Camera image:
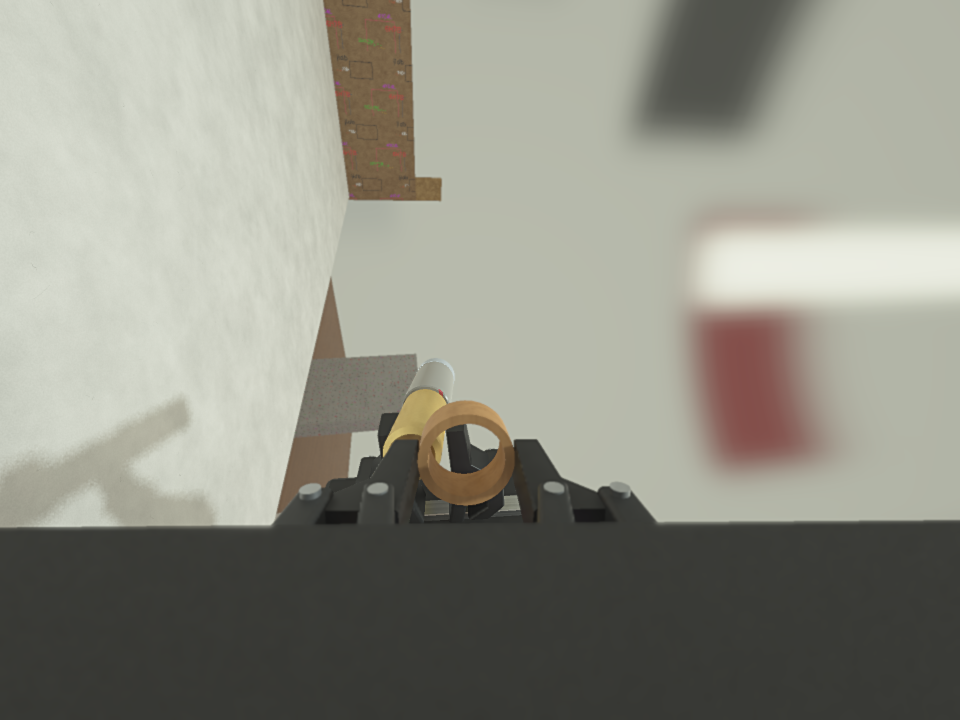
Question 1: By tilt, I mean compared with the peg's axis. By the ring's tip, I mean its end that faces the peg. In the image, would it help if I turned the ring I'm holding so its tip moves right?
Yes
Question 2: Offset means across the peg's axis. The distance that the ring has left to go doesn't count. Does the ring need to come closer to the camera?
No.
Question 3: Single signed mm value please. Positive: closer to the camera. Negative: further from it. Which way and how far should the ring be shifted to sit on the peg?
-9
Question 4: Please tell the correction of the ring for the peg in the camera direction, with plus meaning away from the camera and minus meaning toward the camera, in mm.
+9 mm
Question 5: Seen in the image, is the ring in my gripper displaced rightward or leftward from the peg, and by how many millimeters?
Rightward, 17 mm
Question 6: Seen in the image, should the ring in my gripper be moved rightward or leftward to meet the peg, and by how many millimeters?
Leftward, 17 mm
